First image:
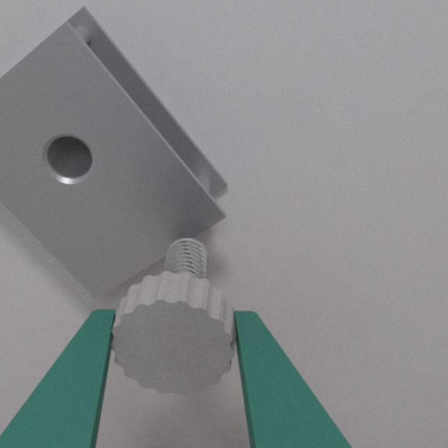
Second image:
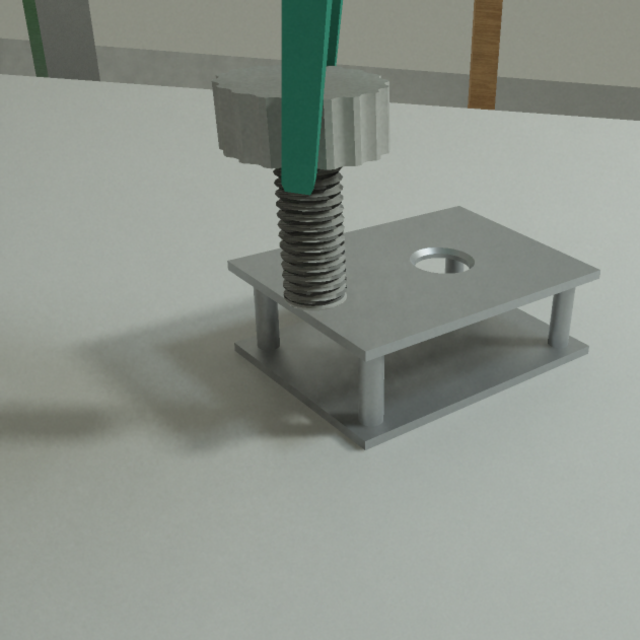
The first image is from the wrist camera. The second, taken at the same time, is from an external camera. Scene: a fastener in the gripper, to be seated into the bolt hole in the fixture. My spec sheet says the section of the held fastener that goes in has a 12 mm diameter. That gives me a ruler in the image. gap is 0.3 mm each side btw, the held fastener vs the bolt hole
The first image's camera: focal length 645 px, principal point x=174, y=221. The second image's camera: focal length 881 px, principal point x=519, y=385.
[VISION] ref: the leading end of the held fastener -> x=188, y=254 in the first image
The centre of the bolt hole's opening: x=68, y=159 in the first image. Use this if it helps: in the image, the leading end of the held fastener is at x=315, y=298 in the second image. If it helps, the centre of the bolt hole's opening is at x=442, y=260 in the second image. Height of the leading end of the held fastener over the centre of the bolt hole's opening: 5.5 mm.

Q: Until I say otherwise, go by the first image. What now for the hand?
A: Swing the fastener's back end 2° to the near side, pivoting on its tip. Shift the fastener 40 mm left and 14 mm to the near side. Then guide it straight in.
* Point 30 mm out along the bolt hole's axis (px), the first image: x=38, y=210
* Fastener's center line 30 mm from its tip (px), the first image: x=176, y=322
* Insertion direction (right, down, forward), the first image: [0.09, -0.48, 0.87]
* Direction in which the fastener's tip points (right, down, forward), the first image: [0.11, -0.50, 0.86]
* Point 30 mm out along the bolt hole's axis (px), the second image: x=448, y=128
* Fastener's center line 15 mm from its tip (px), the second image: x=311, y=222
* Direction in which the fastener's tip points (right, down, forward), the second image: [-0.06, 0.87, 0.50]
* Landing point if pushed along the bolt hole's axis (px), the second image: x=316, y=324
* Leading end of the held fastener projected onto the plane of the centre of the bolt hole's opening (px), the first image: x=189, y=244
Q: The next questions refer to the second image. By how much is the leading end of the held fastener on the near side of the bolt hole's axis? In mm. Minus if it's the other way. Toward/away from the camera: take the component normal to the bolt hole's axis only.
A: 33
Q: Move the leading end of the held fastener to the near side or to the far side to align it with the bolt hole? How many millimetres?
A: Far side, 33 mm
